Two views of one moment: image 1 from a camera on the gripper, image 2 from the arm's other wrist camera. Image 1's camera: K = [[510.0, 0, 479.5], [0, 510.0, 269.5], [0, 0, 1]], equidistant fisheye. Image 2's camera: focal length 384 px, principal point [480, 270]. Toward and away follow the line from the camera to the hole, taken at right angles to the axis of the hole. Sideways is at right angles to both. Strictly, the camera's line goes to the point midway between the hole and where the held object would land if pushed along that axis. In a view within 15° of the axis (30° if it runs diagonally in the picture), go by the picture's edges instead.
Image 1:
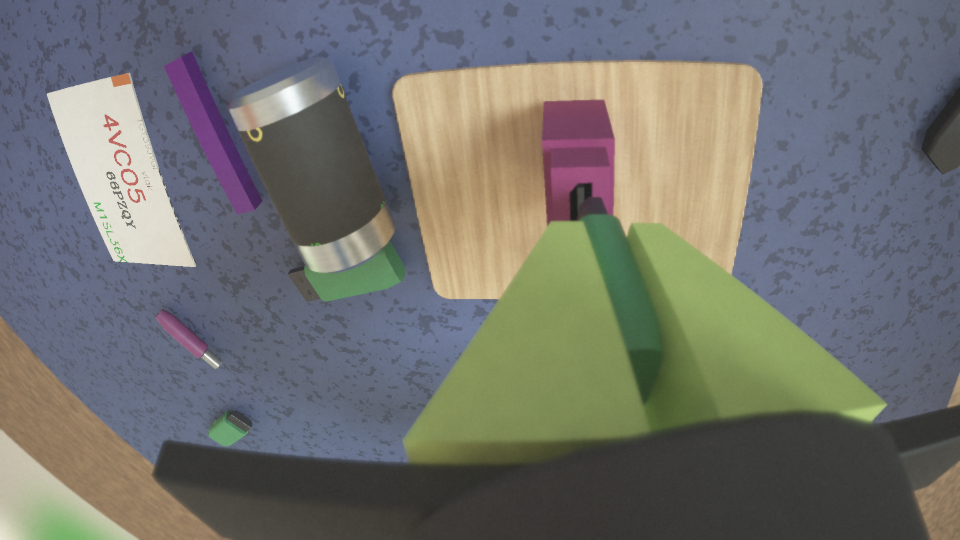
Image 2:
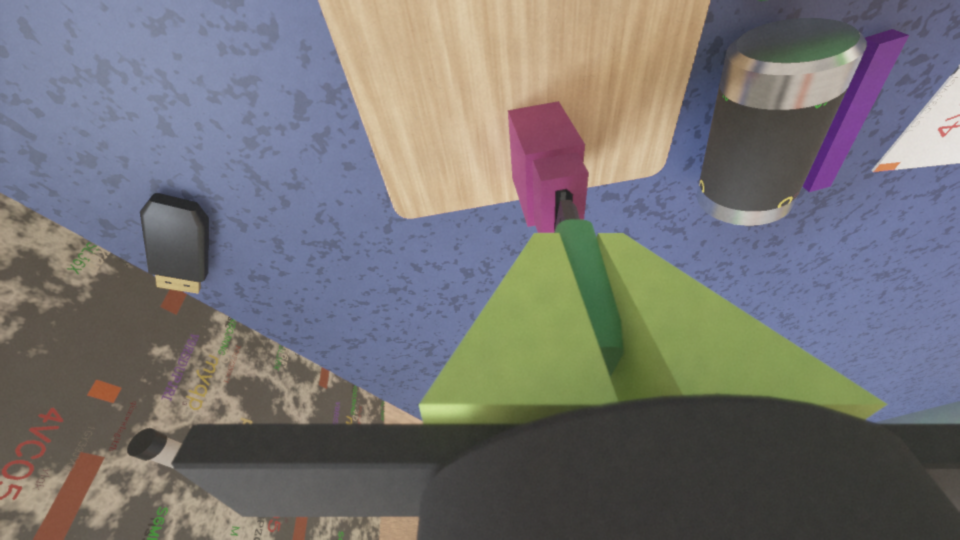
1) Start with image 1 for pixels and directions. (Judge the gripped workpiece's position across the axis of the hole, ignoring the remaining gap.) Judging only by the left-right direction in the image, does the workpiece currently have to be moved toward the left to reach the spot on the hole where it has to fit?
Yes
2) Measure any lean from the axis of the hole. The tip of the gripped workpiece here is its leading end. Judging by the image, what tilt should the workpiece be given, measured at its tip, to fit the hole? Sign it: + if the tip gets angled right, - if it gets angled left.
7.3°
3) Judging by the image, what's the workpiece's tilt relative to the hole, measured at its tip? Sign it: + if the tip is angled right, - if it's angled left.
-7.3°
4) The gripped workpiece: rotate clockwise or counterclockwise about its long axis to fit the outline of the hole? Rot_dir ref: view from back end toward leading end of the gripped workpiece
counterclockwise
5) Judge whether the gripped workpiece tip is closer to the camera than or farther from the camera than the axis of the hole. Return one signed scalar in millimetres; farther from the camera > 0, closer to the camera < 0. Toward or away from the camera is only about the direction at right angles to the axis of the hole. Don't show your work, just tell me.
0.5
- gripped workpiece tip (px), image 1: [586, 225]
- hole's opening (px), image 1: [581, 211]
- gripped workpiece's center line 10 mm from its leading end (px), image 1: [595, 252]
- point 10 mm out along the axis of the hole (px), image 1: [582, 237]
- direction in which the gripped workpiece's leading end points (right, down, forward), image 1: [0.00, -0.61, 0.79]
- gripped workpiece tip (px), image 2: [564, 220]
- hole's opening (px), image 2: [563, 210]
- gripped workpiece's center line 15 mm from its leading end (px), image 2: [573, 261]
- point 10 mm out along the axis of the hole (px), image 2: [573, 234]
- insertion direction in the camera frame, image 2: [-0.13, -0.73, 0.67]
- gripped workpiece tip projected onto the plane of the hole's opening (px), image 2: [559, 209]
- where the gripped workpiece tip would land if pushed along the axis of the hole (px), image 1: [585, 213]
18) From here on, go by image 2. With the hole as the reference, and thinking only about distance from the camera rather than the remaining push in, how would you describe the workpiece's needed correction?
Further from the camera
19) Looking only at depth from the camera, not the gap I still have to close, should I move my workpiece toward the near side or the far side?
Toward the far side.
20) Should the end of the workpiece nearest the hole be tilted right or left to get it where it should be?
left
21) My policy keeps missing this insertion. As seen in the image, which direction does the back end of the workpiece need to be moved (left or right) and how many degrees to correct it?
Right, 6.9 degrees
